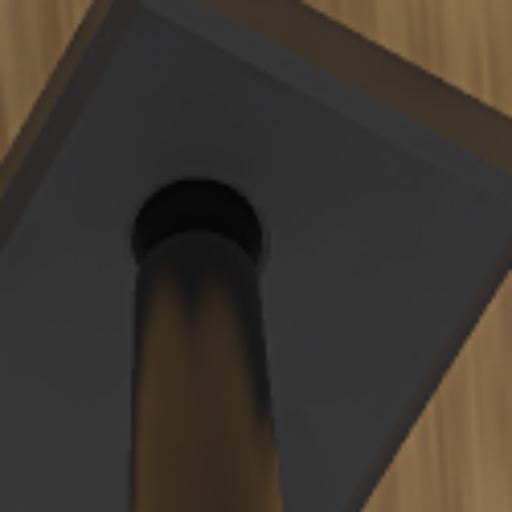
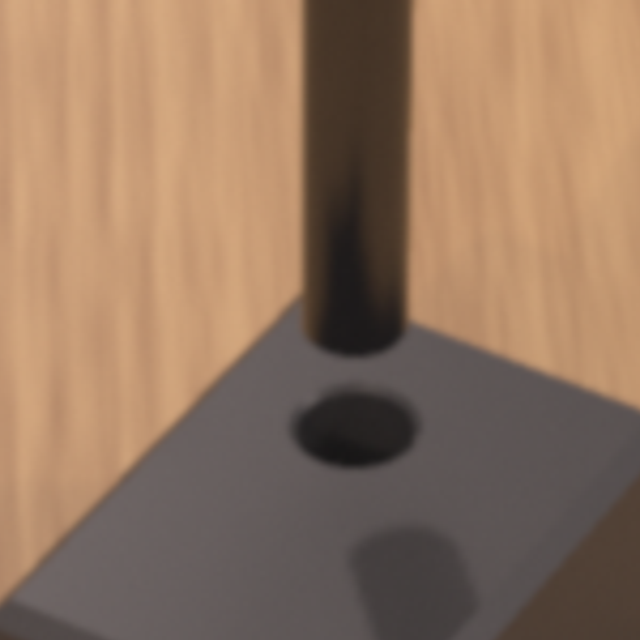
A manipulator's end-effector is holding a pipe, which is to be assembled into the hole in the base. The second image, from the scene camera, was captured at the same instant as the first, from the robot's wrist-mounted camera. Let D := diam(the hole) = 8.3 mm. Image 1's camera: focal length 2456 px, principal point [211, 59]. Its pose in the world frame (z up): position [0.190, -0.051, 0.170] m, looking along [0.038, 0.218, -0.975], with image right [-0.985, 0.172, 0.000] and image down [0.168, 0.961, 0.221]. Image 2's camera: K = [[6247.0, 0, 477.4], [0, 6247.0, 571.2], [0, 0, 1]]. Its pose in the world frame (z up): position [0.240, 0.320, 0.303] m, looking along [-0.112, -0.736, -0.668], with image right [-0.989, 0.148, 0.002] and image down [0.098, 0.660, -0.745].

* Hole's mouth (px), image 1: [196, 243]
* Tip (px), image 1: [197, 290]
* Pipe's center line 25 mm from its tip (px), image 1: [204, 481]
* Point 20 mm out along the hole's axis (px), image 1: [194, 349]
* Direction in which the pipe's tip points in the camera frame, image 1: [-0.02, -0.29, 0.96]
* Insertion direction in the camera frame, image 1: [0.00, -0.22, 0.98]
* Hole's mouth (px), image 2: [355, 425]
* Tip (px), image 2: [354, 320]
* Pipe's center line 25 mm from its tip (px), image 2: [357, 43]
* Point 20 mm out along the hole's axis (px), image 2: [352, 198]
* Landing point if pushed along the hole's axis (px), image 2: [356, 425]
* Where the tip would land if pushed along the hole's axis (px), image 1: [197, 243]
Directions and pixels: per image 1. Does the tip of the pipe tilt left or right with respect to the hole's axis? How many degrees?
Left, 1°
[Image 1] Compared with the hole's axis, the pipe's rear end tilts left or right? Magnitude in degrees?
Right, 1°
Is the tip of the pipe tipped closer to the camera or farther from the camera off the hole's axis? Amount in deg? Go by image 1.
Closer, 4°
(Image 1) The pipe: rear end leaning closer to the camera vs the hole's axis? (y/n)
No
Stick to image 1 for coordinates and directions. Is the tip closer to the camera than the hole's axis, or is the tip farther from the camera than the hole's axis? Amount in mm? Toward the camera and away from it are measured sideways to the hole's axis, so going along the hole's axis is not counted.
0.0 mm
